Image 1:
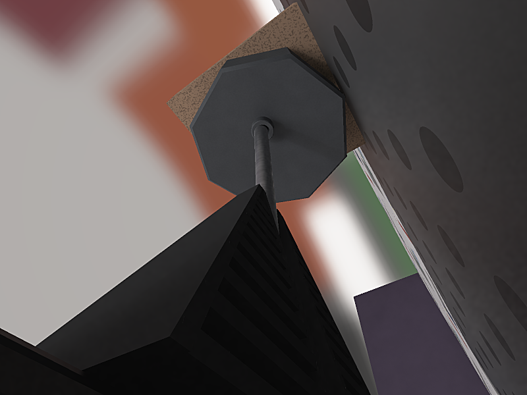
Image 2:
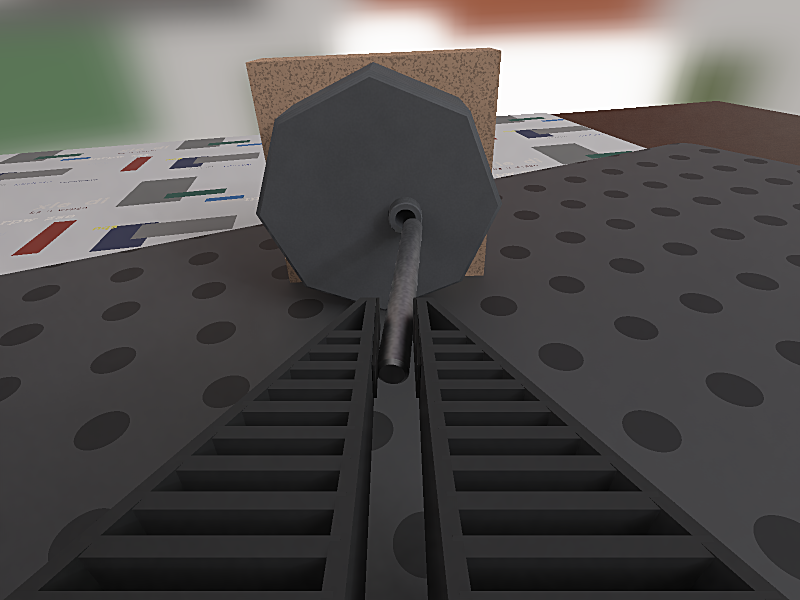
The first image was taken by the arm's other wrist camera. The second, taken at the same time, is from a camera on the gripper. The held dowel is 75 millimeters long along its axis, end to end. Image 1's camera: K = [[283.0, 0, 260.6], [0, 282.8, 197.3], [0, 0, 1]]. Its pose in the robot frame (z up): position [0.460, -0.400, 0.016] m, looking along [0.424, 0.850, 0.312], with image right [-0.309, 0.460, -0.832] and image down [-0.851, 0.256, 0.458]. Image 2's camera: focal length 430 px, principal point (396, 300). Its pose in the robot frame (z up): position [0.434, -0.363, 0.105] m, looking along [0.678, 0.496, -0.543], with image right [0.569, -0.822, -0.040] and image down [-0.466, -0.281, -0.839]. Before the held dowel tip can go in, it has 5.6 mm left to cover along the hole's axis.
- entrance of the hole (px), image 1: (262, 131)
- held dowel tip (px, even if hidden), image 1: (261, 131)
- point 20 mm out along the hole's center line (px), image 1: (262, 146)
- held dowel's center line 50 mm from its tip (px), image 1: (265, 189)
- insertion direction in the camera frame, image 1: [0.01, -0.55, 0.83]
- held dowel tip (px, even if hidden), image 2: (412, 226)
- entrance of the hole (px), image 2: (405, 219)
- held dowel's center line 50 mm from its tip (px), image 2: (401, 305)
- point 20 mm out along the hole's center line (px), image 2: (406, 243)
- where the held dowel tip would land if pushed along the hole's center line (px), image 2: (412, 220)
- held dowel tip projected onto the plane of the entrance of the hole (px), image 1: (261, 127)
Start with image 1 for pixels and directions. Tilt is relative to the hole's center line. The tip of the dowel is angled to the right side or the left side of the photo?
It is angled to the left side.
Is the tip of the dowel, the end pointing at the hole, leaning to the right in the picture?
No
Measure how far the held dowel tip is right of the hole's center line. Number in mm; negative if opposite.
-1
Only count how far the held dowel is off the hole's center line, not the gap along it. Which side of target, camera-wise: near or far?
Near.
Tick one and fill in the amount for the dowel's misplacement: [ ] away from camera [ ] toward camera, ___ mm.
Toward camera, 2 mm
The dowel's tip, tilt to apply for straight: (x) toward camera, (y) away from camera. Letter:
y
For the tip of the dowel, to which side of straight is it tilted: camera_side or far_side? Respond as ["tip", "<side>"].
["tip", "camera_side"]
